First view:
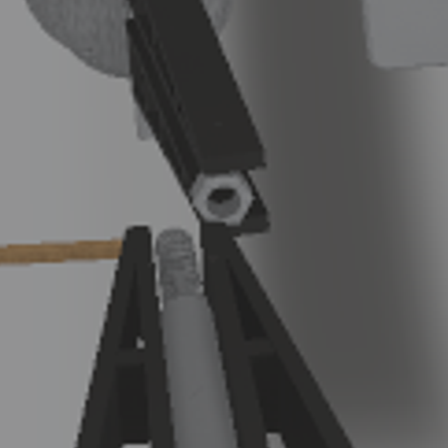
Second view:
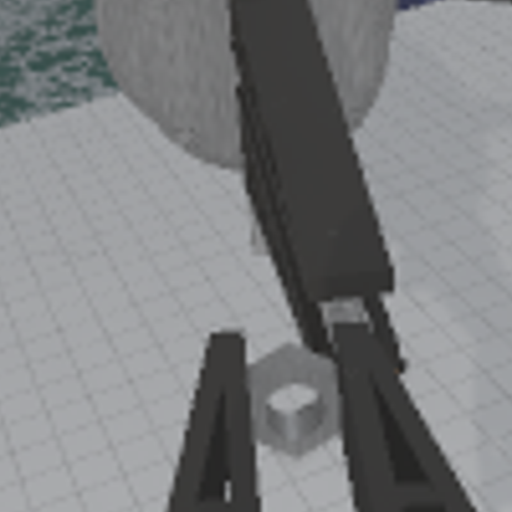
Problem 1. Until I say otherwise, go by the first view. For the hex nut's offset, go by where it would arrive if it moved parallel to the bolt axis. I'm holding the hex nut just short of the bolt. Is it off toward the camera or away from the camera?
It's off away from the camera.
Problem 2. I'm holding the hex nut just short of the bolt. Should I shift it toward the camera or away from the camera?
I should shift it toward the camera.
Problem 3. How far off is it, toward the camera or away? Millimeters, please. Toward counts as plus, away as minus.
-12.2 mm
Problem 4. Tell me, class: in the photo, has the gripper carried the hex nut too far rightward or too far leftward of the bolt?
It has carried it too far rightward.
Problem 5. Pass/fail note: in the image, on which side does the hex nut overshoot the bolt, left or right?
Right
